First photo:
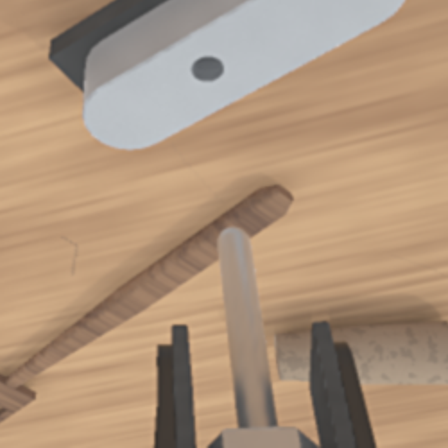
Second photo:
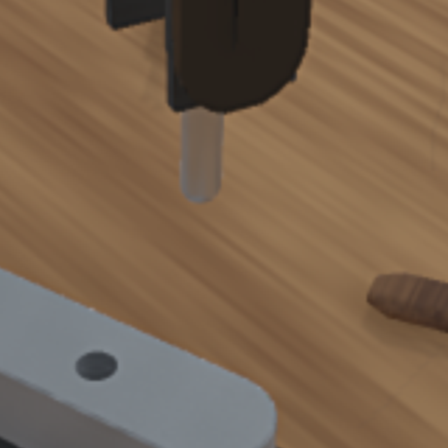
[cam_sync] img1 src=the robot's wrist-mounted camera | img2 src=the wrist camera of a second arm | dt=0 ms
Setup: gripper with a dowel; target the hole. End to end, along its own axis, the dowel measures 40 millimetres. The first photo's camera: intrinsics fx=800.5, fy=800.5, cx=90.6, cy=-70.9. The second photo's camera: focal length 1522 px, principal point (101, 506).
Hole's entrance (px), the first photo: (207, 69)
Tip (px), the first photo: (232, 230)
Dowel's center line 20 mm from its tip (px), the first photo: (247, 347)
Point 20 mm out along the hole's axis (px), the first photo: (218, 152)
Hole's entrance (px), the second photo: (96, 366)
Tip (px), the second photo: (200, 199)
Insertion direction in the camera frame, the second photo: [0.05, 0.67, 0.74]
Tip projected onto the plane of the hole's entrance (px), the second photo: (199, 326)
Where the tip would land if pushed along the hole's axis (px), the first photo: (219, 135)

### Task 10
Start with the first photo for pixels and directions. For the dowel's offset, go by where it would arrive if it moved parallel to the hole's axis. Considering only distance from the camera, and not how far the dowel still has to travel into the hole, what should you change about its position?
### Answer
Move it closer to the camera

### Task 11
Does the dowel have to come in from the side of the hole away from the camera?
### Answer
Yes

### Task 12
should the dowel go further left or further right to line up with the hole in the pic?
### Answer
further left

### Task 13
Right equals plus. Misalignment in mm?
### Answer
0.7 mm

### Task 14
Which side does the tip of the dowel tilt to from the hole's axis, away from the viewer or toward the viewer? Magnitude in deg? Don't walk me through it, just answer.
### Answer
1° toward

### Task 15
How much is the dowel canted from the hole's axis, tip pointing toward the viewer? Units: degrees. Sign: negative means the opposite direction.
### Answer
1

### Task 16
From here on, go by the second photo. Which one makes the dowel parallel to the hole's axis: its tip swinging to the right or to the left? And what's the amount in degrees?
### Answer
1° right

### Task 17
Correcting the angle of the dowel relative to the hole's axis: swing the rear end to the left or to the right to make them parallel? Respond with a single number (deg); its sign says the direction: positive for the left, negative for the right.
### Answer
1
